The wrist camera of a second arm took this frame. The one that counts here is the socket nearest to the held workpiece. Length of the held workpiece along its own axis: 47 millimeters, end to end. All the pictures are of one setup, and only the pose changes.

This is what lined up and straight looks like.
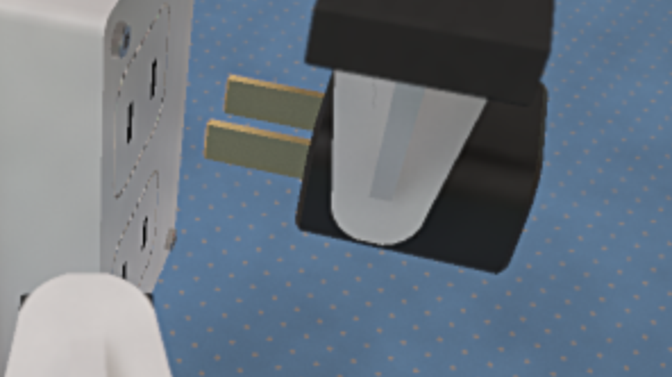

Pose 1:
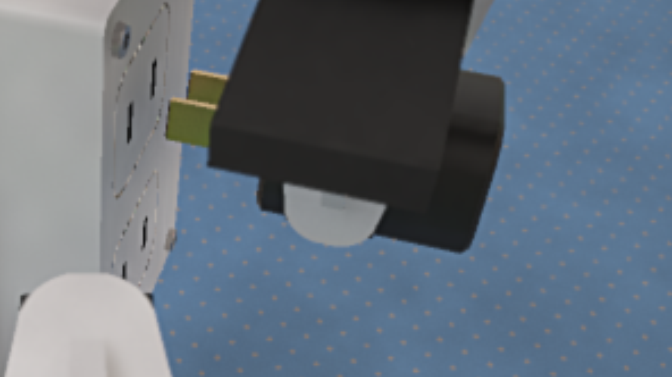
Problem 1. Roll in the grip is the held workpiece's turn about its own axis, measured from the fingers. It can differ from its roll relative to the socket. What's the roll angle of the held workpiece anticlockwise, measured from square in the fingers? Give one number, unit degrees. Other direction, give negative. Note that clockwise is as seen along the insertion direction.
-21

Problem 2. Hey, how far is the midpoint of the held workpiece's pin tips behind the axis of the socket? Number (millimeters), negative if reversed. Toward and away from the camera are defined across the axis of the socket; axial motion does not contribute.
-1.4

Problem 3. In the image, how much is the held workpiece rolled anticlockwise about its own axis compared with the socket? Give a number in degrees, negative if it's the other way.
-12

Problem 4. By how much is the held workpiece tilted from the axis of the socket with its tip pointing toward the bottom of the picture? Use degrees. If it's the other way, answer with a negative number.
0

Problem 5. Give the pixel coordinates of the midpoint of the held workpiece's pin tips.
(178, 103)

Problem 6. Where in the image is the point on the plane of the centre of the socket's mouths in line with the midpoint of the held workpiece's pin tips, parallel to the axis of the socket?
(141, 95)

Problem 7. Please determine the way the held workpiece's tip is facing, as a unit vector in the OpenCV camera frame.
[-0.95, -0.24, 0.21]
